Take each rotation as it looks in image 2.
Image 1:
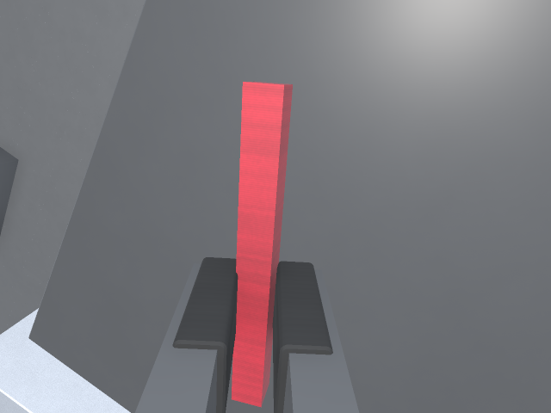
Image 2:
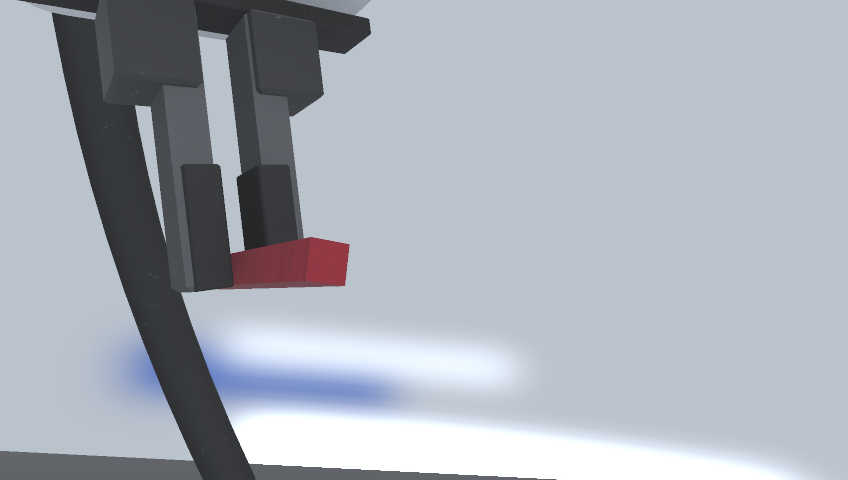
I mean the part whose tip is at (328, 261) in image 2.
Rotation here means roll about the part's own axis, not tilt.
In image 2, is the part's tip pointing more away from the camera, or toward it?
Toward
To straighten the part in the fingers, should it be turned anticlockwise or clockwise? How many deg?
15° anticlockwise
